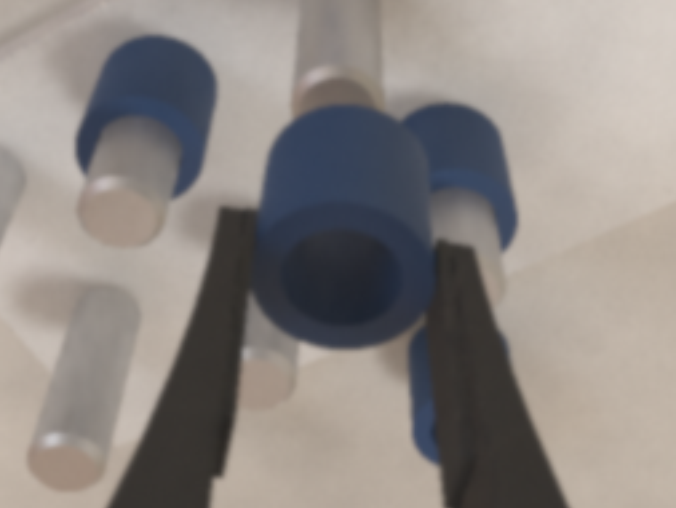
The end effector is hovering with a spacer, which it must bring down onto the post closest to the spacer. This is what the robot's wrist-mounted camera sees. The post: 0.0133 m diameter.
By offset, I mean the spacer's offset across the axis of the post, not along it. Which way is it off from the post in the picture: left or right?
Right

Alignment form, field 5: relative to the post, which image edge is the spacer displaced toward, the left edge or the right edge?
Right edge

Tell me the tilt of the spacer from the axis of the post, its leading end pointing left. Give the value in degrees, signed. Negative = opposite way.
-1

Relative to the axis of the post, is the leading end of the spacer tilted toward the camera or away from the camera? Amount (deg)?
0°
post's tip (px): (337, 110)
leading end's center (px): (346, 172)
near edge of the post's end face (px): (337, 77)
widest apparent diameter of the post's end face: 77 px
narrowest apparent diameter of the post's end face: 65 px
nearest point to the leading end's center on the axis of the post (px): (335, 170)
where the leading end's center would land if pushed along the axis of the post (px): (347, 112)
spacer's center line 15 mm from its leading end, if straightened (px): (346, 249)
